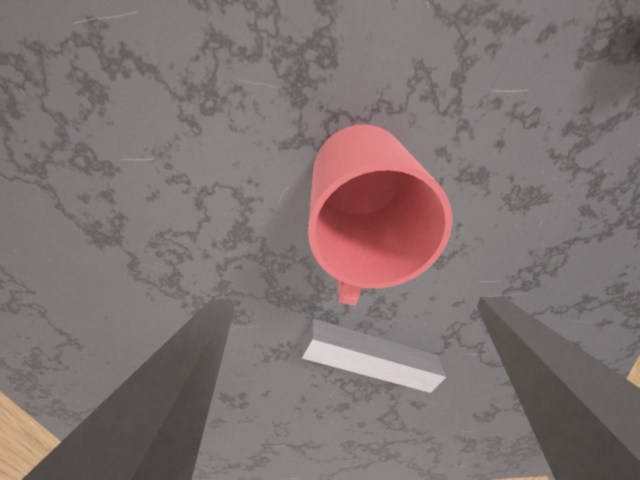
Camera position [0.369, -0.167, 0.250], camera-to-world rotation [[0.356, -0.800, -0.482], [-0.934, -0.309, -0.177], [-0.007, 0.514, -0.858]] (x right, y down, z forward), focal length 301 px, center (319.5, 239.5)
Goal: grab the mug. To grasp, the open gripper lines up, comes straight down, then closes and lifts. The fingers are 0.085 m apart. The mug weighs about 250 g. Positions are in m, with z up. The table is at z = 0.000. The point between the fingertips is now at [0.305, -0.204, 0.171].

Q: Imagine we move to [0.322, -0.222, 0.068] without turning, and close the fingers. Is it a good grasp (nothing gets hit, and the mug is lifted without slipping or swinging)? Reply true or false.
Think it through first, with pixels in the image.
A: Open fingertips: [308, 179] and [445, 176]
Their height above the table: 0.068 m
Way in: clear.
The fingers overlap it by 0.035 m from their tips.
Width at the pads: 0.075 m
Once gripped, the pads press on it about 20° from head-on.
Weight: about 250 g
Center of mass: [363, 201], 0.026 m horizontally from the middle of where it's gripped
The pads can hold that.
Answer: true

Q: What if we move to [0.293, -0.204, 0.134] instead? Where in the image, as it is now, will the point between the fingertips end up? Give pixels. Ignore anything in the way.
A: [337, 266]

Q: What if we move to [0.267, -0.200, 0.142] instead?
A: [310, 315]
